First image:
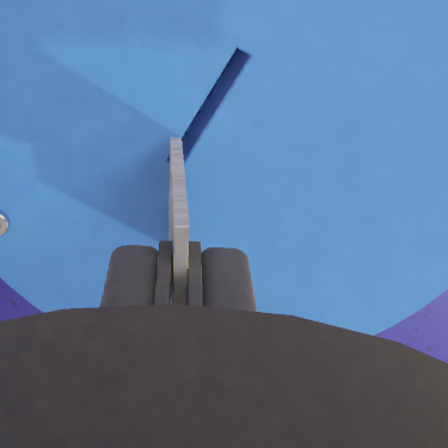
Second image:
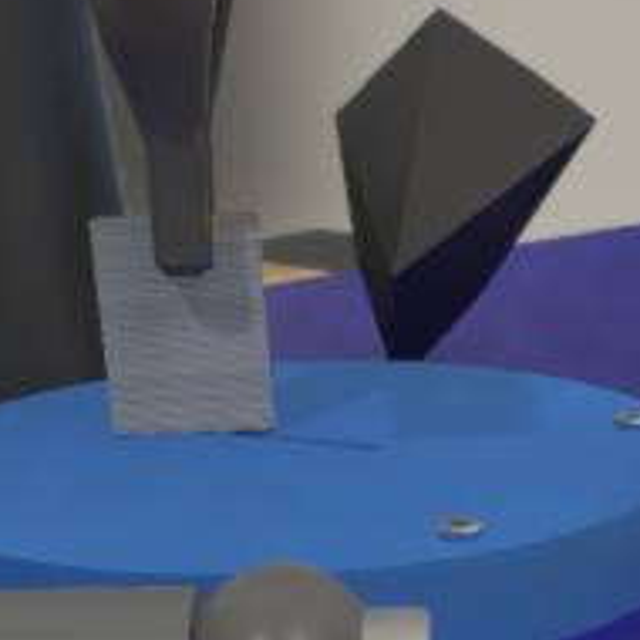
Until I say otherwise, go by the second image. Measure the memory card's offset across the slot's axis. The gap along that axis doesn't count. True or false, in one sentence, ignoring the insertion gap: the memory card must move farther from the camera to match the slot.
False, it must not move farther from the camera.
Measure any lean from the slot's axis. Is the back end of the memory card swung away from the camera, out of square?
No
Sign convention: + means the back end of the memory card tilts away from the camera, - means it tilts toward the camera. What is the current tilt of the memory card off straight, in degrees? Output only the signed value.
-3
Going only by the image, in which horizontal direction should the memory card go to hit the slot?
Rightward
